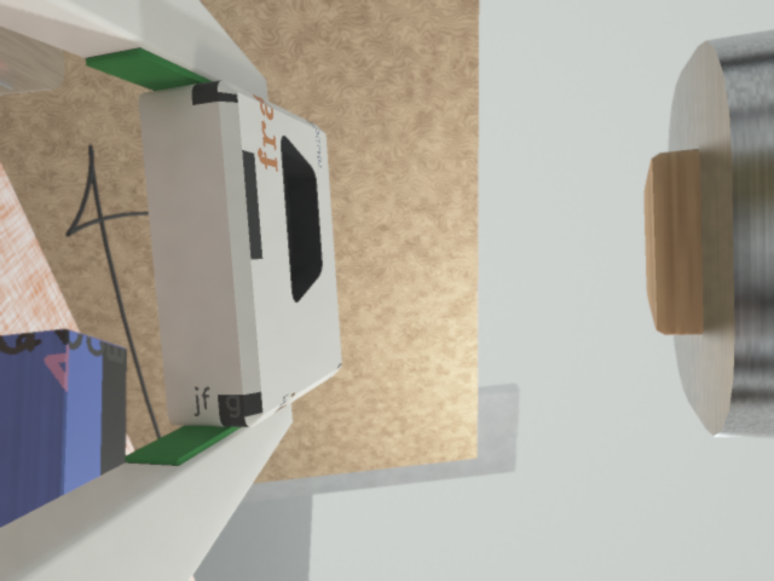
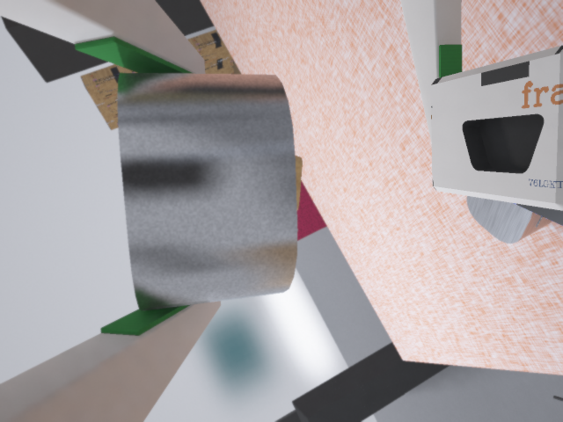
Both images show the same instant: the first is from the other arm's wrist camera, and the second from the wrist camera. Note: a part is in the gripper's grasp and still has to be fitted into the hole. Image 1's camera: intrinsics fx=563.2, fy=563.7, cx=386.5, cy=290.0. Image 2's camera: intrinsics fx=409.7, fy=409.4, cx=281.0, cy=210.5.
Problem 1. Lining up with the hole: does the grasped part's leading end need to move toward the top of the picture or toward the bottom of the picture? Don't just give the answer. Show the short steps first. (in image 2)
Leading end at [287, 181], hole at [497, 145]
Gap along the axis ≈ 60.1 mm
Pushed straight in, it lands at [477, 161]
Its miss has a component of 14.0 px toward the bottom of the picture
Scale that way ≈ 3.42 px/mm
Offset = 14.0 / 3.42 = 4.1 mm
=> Up
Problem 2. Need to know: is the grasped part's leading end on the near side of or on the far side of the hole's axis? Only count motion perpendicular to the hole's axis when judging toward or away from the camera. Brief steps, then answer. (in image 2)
Image 2: leading end at [287, 181], hole at [497, 145]
Image 1: leading end at [649, 244], hole at [304, 220]
Let g be the gap along the axis, d the offset away from image 2's camera, and s the offset downward in image 2
s ≈ 4.1 mm
In image 2 it looks 50.1 mm out along the axis: 0.74 g + 0.67 d - 0.01 s = 50.1
In image 1 it looks 8.5 mm across the axis (down is positive): 1.0 d - 0.02 s = 8.5
Solving: g = 60.0 mm, d = 8.6 mm
=> Far side
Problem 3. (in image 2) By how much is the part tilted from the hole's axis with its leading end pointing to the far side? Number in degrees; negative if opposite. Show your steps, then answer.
If it were straight, the part would be seen about 75° from end-on
It's seen about 74° from end-on
Its rear end leans 75 - 74 = 1° to the near side, so its leading end points to the far side
=> 1
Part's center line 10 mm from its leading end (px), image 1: [717, 240]
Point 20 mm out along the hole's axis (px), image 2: [436, 151]
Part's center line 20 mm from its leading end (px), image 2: [212, 186]
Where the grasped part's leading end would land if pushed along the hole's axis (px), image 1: [317, 263]
